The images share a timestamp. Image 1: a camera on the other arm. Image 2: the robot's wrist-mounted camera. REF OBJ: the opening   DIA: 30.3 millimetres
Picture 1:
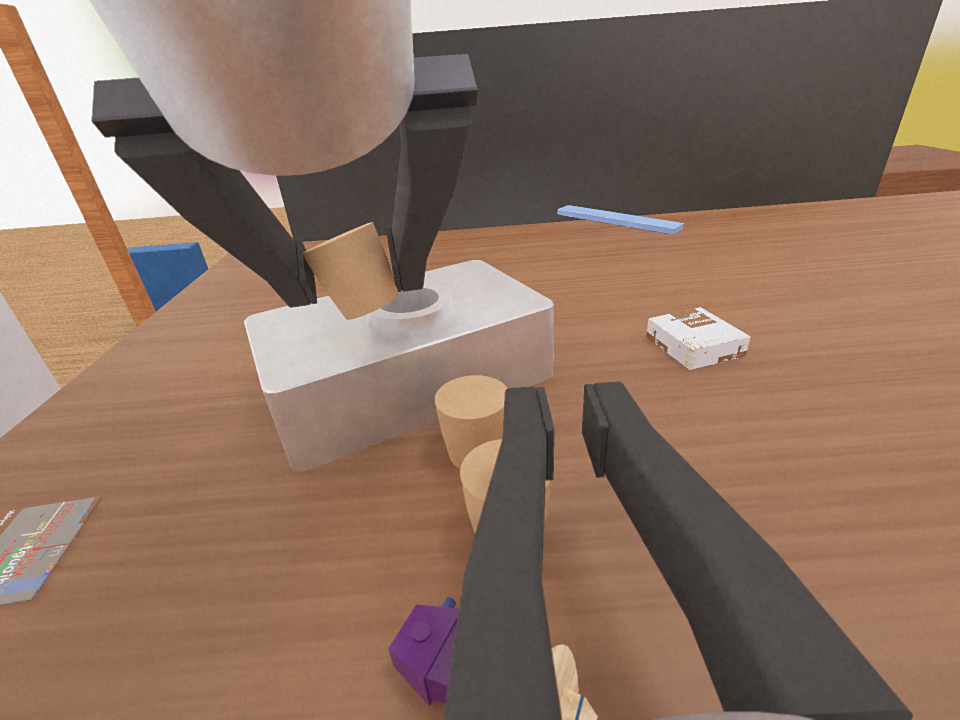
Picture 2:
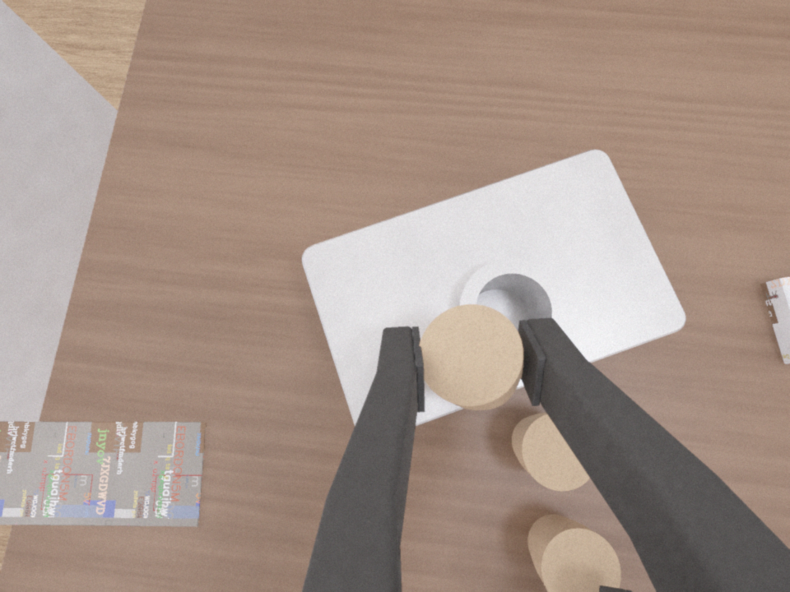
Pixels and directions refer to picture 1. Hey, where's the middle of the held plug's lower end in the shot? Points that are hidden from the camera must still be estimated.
[372, 306]

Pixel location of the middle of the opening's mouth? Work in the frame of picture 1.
[408, 299]

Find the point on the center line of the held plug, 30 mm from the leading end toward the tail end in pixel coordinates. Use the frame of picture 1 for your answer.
[339, 241]

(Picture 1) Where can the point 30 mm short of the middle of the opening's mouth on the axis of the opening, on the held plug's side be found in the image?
[399, 239]

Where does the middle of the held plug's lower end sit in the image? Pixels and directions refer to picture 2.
[482, 374]

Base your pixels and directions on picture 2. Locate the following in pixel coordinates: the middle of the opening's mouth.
[513, 310]

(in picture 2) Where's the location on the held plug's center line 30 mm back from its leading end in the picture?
[469, 354]

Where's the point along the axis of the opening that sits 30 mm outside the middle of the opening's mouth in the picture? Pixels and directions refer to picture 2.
[535, 295]

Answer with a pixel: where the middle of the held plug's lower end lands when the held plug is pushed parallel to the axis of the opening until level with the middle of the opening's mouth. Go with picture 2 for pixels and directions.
[478, 375]

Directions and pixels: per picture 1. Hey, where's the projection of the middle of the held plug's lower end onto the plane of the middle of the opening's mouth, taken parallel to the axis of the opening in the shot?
[376, 326]

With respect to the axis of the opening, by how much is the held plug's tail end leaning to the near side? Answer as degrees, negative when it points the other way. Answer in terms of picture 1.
-12

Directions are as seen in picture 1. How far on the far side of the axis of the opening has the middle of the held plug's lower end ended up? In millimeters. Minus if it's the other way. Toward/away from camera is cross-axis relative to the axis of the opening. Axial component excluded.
-24

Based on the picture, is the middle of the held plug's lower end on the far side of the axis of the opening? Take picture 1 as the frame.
No

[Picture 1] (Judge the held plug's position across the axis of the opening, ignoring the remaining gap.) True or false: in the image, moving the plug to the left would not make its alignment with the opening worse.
False

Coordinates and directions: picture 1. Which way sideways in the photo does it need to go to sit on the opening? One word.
right

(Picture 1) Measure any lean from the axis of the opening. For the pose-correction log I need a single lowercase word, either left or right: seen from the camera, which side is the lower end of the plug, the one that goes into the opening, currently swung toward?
right
